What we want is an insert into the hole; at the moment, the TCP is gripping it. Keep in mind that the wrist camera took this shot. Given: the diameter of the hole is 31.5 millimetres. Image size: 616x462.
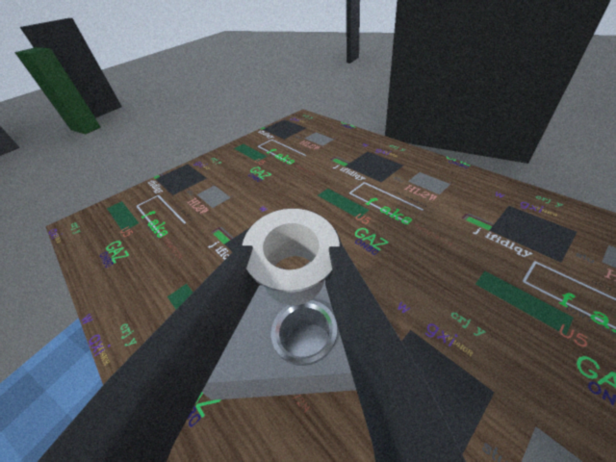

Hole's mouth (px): (303, 329)
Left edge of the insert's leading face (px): (264, 283)
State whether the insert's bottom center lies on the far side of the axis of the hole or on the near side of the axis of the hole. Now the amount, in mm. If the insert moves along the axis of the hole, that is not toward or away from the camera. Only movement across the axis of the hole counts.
Far side, 5.6 mm
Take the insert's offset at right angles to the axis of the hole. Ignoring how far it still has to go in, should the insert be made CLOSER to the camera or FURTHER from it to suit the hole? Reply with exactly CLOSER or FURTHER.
CLOSER
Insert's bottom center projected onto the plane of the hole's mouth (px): (304, 320)
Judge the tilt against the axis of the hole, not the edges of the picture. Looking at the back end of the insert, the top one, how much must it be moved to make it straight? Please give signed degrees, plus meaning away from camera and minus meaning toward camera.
+9°
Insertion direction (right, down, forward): [0.08, 0.72, 0.69]
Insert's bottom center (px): (294, 276)
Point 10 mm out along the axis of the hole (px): (302, 321)
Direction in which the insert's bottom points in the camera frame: [-0.02, 0.61, 0.79]
